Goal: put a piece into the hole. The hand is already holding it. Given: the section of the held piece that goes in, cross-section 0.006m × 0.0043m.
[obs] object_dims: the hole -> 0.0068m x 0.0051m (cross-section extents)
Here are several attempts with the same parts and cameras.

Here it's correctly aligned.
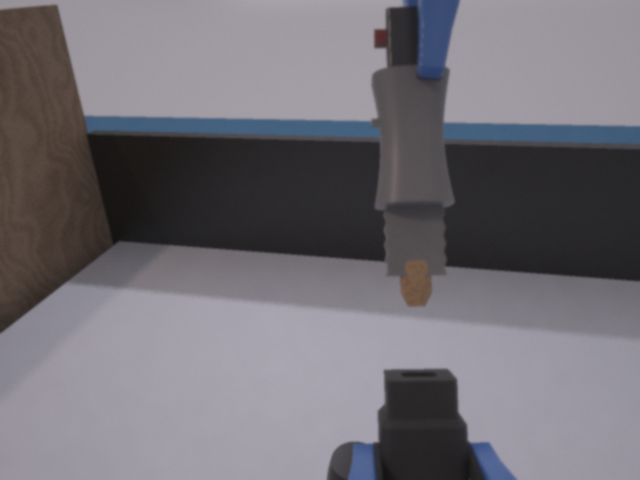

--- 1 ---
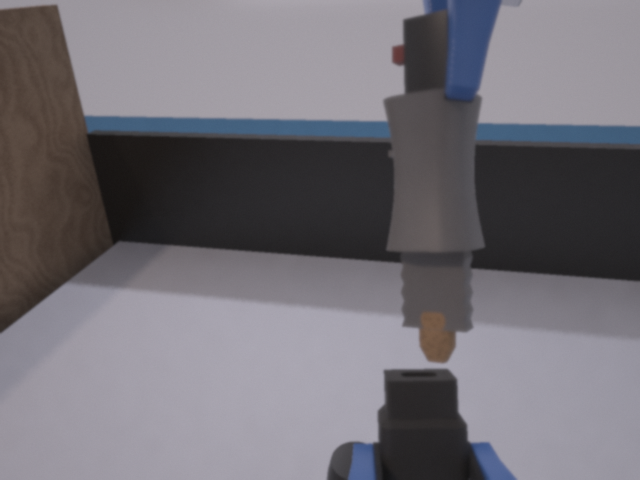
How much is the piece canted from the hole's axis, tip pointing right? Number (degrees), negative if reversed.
-1
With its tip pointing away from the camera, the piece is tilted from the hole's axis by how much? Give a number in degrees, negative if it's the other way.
6
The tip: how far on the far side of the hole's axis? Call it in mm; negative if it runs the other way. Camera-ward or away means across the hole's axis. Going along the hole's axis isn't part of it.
-10.5
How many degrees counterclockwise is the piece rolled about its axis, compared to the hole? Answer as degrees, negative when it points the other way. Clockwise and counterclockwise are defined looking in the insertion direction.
-29
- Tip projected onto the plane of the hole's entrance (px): [438, 386]
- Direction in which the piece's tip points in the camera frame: [0.03, 1.00, 0.05]

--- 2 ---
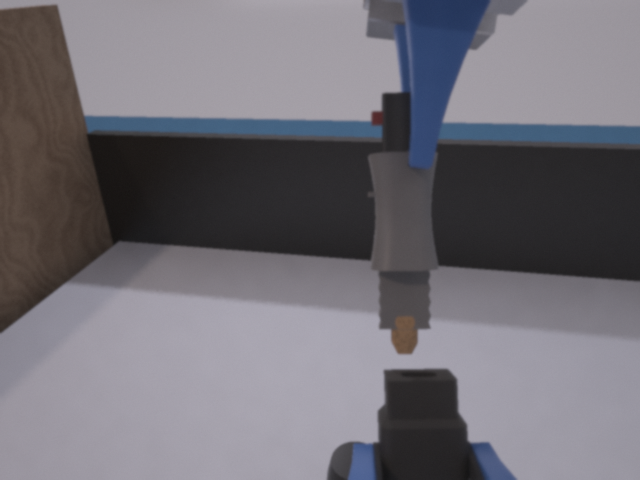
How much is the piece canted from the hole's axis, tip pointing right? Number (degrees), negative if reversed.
-1
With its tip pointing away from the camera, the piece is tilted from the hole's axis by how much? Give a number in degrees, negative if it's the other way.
5
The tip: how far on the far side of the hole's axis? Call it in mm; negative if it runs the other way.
19.0
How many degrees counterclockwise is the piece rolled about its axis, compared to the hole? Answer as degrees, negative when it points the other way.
0
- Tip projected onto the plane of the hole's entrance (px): [404, 357]
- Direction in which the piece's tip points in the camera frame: [0.02, 1.00, 0.05]

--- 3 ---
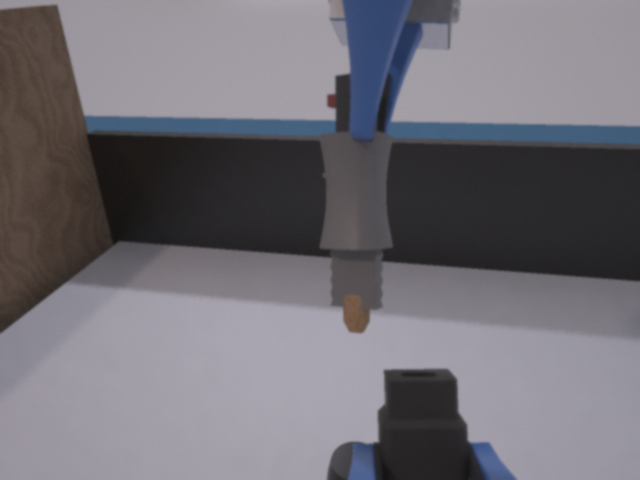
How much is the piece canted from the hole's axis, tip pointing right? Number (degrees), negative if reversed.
-2
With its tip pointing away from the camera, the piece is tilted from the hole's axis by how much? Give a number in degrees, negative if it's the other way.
6
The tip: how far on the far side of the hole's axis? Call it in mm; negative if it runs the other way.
19.5
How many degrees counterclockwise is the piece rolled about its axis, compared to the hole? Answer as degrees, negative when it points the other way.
-25
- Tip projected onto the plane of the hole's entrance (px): [357, 358]
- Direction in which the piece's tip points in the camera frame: [0.01, 1.00, 0.06]
